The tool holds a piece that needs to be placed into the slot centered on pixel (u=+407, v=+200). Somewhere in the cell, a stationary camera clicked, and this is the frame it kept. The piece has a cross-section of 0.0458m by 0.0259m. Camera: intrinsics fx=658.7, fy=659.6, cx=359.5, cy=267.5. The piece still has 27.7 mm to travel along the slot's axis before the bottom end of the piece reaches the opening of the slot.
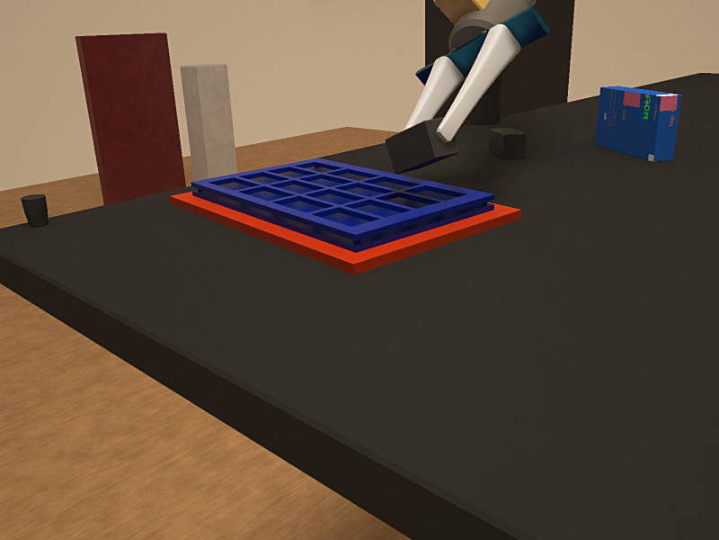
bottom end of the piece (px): (426, 164)
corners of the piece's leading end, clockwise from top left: (396, 174), (435, 158), (457, 153), (418, 169)
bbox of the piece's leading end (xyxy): [396, 153, 457, 174]
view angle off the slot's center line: 75°
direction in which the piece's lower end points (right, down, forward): [0.29, 0.96, 0.05]
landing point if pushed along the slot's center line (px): (426, 200)
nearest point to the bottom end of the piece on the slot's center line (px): (406, 164)
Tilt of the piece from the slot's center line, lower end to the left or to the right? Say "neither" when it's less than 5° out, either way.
right
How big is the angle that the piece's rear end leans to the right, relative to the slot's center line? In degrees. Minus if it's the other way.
-16
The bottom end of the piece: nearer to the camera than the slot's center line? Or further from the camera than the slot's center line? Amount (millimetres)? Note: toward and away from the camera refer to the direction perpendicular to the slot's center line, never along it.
Can't tell exactly from this view: probably between 4 mm nearer and 9 mm further. I'd look again from closer, or from another side.
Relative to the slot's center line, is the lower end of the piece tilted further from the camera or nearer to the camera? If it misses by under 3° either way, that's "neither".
nearer
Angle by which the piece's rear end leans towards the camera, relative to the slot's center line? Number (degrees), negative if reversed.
-16
